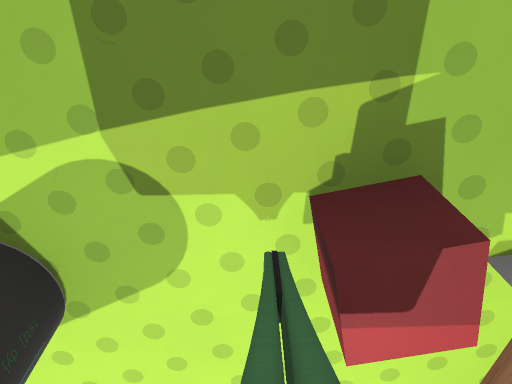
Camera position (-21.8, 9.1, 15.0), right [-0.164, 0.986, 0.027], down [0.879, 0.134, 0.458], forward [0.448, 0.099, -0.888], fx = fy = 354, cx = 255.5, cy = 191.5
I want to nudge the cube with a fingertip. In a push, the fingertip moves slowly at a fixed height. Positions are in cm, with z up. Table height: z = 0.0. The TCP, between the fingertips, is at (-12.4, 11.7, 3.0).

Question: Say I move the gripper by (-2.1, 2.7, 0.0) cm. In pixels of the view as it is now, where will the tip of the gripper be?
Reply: (348, 232)

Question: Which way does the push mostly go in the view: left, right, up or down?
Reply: right

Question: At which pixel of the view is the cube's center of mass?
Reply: (385, 264)

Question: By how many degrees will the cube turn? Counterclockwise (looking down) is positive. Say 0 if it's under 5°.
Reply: -21

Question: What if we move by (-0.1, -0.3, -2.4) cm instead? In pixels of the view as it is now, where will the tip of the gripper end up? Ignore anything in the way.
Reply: (264, 231)

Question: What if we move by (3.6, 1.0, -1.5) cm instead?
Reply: (277, 303)

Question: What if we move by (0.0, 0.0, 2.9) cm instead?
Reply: (279, 317)

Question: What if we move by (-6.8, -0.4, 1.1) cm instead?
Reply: (303, 116)

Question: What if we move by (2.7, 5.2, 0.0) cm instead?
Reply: (369, 321)
